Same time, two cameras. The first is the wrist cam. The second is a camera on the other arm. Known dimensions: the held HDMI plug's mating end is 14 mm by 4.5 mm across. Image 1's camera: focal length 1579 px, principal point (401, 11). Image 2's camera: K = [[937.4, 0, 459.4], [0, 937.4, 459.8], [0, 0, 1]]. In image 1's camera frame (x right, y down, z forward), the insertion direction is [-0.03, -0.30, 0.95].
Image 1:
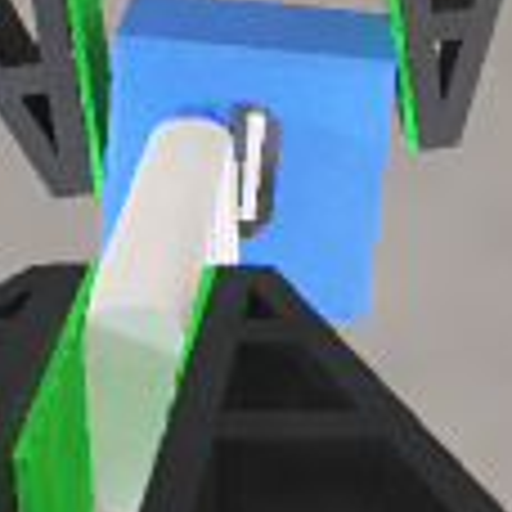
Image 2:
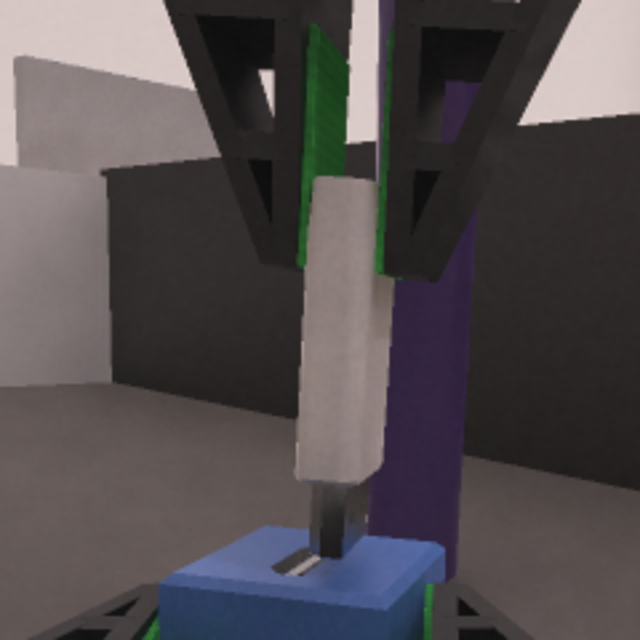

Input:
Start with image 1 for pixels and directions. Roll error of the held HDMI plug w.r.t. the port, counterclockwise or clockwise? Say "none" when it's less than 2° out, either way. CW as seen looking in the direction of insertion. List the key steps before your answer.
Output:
Across its tip, its midline runs from (183, 171) to (230, 171)
Matched to the port, that would run from (183, 169) to (229, 174)
So it's rolled about 7° counterclockwise
Answer: Counterclockwise
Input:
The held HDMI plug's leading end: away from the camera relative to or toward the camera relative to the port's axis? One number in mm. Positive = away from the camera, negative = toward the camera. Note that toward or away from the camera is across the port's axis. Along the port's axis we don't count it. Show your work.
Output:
Image 1: tip at (206, 171), port at (251, 171)
Image 2: tip at (336, 545), port at (305, 559)
Let g be the gap along the axis, d the offset away from image 1's camera, and s the offset to the right in image 1
s ≈ -4.3 mm
In image 1 it looks 0.6 mm out along the axis: 0.4 g + 0.92 d + 0.03 s = 0.6
In image 2 it looks 1.7 mm out along the axis: 0.97 g + 0.24 d + 0.11 s = 1.7
Solving: g = 2.3 mm, d = -0.2 mm
Answer: -0.2
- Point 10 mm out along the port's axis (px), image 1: (245, 214)
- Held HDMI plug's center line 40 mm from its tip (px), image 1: (142, 395)
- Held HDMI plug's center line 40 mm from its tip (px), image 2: (356, 210)
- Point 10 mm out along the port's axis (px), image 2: (306, 480)
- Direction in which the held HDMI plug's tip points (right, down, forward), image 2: [-0.08, 0.99, 0.15]
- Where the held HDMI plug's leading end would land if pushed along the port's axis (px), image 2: (336, 563)
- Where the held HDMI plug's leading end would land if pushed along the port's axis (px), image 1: (208, 162)
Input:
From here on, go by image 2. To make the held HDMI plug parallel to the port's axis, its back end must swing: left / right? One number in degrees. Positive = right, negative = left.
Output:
-2
